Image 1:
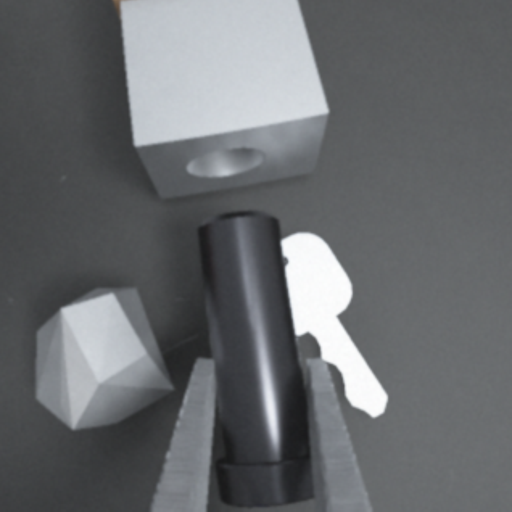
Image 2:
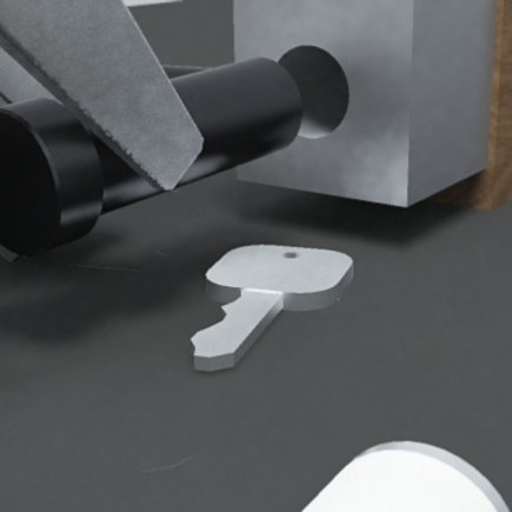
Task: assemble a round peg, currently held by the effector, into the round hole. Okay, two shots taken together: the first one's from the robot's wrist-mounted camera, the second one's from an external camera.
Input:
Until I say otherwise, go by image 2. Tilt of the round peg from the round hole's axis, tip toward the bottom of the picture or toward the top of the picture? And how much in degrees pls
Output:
0 degrees

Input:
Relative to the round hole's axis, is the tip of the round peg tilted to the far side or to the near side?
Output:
Near side

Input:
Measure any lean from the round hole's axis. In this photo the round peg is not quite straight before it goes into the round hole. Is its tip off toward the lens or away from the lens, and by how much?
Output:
Toward the lens, 4°

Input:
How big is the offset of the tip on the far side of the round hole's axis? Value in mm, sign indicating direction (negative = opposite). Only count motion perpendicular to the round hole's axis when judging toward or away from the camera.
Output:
0.0
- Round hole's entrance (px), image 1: [226, 162]
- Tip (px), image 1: [237, 218]
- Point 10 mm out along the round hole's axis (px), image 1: [233, 199]
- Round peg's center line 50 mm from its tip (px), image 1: [265, 419]
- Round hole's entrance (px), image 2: [308, 92]
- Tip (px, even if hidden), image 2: [269, 103]
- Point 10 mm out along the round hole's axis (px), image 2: [283, 99]
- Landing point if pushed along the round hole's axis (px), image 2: [308, 92]
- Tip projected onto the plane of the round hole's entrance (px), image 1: [226, 163]

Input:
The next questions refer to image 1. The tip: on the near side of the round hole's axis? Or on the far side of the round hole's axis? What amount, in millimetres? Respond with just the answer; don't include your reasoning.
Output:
0.0 mm
